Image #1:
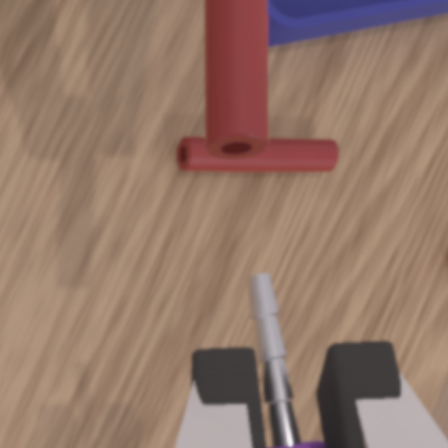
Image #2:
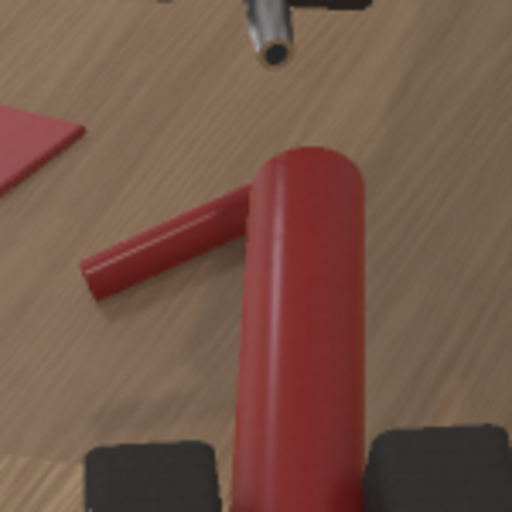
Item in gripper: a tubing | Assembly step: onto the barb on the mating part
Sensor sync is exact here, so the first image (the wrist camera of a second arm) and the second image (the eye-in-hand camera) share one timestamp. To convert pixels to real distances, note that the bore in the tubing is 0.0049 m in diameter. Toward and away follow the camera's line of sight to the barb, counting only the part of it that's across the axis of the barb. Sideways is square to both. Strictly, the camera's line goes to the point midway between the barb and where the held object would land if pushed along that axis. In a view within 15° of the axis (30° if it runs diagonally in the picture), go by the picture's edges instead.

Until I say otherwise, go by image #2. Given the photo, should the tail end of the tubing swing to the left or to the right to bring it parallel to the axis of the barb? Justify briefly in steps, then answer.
Leading end at (307, 189)
30 mm back along its center line: (298, 443)
If it were straight, that would be at (364, 440)
The difference has a component of 64.9 px to the left
At about 13.69 px/mm, that's 64.9 / 13.69 = 4.7 mm
Its tail end leans asin(4.7 / 30) = 9° that way, so its leading end points to the right
Answer: Right
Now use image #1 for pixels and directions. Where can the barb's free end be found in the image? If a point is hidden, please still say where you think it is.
(258, 276)
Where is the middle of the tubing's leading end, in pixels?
(236, 148)
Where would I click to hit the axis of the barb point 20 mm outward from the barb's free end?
(236, 149)
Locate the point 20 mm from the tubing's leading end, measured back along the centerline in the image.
(235, 22)
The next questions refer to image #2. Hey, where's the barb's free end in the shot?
(276, 54)
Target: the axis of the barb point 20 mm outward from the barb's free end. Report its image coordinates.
(307, 187)
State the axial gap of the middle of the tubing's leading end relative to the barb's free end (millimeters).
20.2 mm
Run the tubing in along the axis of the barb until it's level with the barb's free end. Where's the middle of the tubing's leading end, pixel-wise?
(276, 55)
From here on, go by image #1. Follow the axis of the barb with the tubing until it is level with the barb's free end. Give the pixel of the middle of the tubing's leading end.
(258, 276)
